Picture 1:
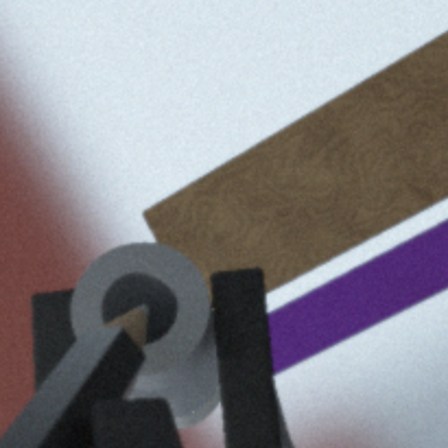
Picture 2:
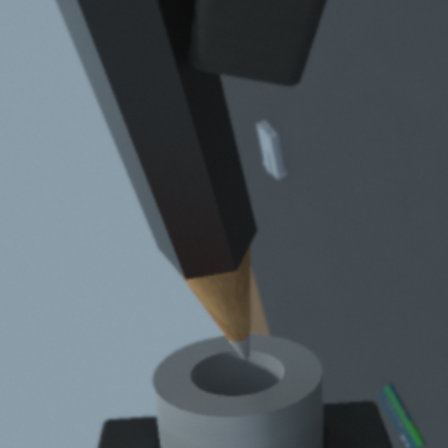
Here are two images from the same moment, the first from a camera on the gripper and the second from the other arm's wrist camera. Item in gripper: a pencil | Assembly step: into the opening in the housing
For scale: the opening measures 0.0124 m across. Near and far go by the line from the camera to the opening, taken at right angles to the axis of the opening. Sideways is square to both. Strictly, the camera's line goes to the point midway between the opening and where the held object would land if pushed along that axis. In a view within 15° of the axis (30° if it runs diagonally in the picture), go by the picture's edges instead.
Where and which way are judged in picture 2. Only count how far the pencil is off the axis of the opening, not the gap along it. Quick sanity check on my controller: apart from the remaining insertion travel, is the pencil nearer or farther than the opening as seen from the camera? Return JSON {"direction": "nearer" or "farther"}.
{"direction": "nearer"}

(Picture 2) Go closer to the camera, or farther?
Farther.

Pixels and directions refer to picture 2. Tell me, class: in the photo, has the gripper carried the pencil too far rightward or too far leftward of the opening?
It has carried it too far rightward.

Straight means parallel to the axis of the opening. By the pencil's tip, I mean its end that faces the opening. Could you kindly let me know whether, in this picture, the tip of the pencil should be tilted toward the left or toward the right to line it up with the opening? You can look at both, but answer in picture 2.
The tip should be tilted toward the left.

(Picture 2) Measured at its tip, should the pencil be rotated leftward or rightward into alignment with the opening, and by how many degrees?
Leftward, 7.6°

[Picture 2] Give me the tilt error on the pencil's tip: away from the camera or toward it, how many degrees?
Away from the camera, 31.8°

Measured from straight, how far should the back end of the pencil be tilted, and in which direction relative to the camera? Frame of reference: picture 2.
31.8°, away from the camera
